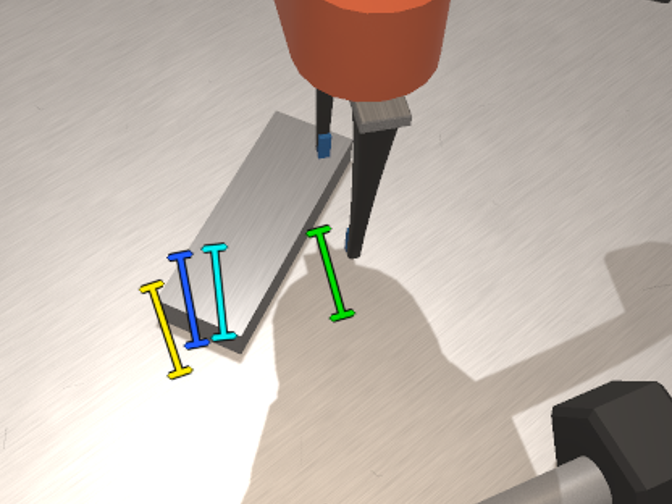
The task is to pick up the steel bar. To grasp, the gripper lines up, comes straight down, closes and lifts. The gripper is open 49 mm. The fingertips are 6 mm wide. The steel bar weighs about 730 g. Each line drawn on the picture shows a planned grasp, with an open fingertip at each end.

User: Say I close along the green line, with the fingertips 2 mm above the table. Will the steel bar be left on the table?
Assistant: Yes.
